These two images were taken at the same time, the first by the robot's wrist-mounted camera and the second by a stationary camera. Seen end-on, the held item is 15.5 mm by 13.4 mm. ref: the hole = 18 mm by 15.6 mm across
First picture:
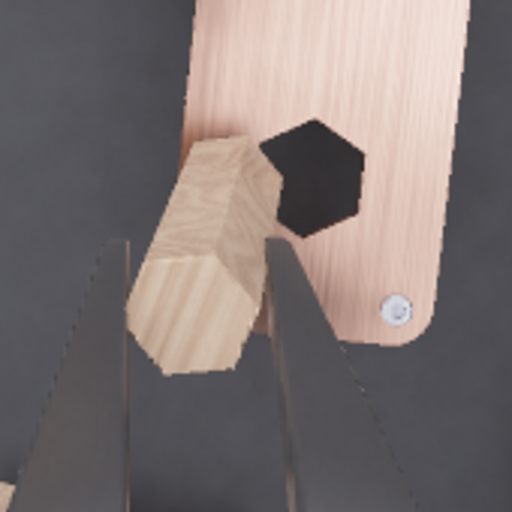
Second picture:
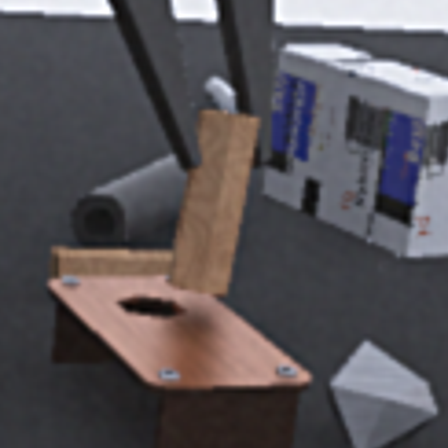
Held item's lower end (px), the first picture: [228, 182]
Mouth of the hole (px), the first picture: [309, 178]
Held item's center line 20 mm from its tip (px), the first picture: [213, 234]
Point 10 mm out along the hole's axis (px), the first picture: [318, 192]
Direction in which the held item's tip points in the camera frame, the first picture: [0.16, -0.21, 0.96]
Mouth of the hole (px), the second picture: [151, 306]
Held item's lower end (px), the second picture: [196, 289]
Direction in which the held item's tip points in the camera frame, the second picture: [-0.16, 0.98, 0.12]
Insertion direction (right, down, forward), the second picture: [-0.04, 0.95, 0.30]
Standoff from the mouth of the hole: 3.8 mm
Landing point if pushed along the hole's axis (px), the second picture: [194, 304]
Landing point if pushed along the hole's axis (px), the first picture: [227, 177]
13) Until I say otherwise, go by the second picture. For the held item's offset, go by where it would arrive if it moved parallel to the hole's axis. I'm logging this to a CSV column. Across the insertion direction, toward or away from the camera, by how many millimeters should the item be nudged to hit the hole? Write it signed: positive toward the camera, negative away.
5.8
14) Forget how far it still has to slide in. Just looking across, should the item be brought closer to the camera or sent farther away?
closer
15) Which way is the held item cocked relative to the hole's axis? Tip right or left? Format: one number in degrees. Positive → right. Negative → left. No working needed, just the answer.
-4
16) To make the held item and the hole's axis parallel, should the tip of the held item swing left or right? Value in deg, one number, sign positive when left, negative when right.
-4
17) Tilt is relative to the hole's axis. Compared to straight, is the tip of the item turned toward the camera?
Yes
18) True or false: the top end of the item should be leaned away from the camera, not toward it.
False
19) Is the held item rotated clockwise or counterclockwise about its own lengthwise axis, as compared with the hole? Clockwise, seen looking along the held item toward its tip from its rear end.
Clockwise
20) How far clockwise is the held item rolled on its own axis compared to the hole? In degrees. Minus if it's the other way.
15
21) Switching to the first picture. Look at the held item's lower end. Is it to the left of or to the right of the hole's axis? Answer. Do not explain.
Left
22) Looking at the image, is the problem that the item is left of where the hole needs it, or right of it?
It's left of it.
